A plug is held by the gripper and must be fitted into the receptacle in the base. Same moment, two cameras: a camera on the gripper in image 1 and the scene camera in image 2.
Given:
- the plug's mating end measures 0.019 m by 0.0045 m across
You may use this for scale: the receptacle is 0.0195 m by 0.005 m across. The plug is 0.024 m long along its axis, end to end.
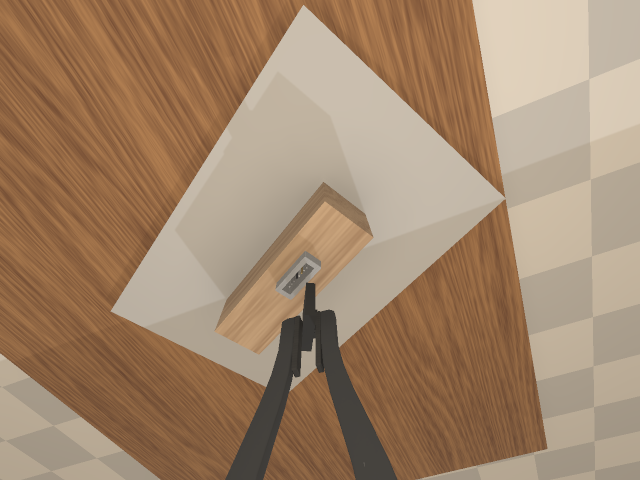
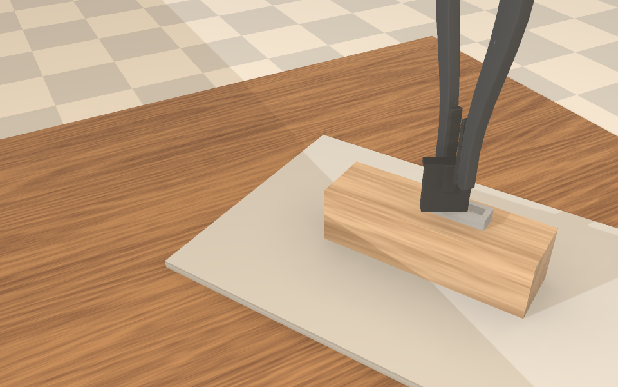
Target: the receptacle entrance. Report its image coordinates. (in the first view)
(297, 279)

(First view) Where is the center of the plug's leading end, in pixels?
(308, 298)

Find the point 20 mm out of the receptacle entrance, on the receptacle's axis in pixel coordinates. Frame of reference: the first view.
(295, 306)

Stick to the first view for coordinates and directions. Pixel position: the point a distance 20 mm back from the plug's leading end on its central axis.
(308, 327)

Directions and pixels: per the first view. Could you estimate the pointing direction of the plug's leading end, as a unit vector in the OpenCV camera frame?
[-0.01, -0.47, 0.88]

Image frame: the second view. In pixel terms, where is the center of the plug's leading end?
(443, 209)

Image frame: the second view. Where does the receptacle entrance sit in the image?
(462, 205)

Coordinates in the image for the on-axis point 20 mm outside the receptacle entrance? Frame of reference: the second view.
(468, 165)

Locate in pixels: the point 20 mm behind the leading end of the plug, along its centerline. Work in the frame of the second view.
(448, 168)

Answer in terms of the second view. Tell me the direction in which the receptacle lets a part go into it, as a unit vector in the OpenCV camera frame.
[0.02, 0.82, 0.58]

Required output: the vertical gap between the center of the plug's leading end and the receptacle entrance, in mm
2.5 mm

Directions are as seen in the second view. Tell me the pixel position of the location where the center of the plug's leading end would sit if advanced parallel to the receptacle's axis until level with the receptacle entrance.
(442, 214)

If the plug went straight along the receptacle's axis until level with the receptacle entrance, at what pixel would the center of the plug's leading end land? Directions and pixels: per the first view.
(309, 295)

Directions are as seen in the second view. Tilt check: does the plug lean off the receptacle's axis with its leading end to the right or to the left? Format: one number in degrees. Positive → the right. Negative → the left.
0

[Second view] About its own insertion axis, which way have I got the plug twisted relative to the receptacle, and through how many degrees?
Counterclockwise, through 32 degrees.

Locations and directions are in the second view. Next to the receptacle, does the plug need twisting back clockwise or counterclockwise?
clockwise

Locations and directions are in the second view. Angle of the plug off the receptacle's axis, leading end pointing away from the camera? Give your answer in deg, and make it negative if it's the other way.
0

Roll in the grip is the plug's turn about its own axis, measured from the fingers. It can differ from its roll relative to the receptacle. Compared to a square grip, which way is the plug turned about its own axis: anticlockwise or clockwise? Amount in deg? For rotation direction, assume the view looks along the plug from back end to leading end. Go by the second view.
Clockwise, 21°

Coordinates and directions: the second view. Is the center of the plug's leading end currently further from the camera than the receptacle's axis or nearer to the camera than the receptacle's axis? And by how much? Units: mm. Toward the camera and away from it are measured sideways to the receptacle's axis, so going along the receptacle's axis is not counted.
Nearer, 8.2 mm
